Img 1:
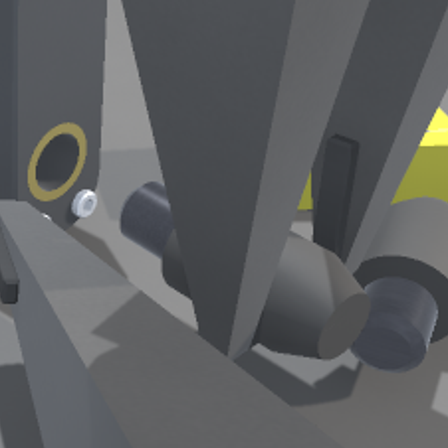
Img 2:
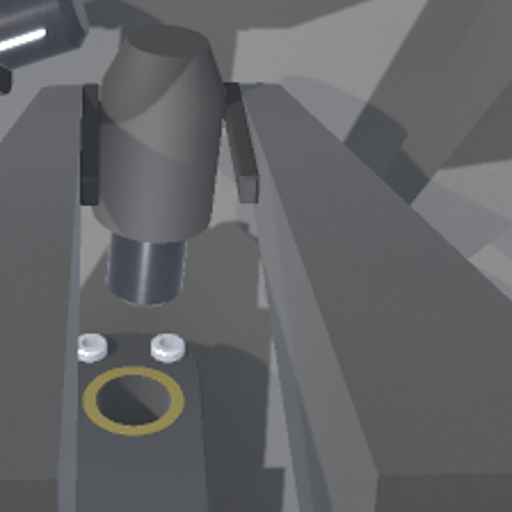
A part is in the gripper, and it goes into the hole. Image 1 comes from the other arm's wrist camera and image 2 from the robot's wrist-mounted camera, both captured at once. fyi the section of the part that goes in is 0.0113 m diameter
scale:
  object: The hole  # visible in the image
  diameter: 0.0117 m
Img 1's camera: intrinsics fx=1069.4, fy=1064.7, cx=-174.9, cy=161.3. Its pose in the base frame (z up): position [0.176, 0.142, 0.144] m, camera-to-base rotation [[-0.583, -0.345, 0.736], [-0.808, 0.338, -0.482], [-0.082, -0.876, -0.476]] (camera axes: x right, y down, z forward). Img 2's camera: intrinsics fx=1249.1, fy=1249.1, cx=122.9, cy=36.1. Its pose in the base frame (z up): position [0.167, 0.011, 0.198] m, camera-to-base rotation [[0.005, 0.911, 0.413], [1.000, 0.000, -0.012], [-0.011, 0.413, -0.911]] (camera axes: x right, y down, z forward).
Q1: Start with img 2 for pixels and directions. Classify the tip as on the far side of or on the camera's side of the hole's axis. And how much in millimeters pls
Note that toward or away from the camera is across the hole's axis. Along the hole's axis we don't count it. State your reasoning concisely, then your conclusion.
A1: Img 2: tip at (143, 291), hole at (133, 399)
Img 1: tip at (136, 206), hole at (57, 162)
Let g be the gap along the axis, d the offset away from img 2's camera, and s the offset to the right in img 2
s ≈ 1.5 mm
In img 2 it looks 15.4 mm out along the axis: 0.76 g + 0.65 d = 15.4
In img 1 it looks 1.2 mm across the axis (down is positive): 0.8 d + 0.6 s = 1.2
Solving: g = 19.9 mm, d = 0.4 mm
=> Far side, 0.4 mm
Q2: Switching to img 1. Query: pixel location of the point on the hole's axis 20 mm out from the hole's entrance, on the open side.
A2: (142, 201)
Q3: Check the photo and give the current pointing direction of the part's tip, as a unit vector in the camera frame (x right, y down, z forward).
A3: [-0.52, -0.40, 0.76]
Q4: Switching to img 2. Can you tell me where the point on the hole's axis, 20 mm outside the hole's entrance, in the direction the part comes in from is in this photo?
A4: (133, 293)
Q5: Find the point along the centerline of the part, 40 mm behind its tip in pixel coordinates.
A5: (168, 45)
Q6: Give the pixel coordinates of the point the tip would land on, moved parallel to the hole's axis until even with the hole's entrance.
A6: (143, 398)
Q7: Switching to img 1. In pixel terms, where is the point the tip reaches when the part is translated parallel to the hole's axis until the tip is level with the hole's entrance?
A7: (51, 166)
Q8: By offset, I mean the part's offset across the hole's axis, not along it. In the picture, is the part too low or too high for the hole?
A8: It's too low in the picture.
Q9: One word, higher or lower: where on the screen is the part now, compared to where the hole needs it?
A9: lower
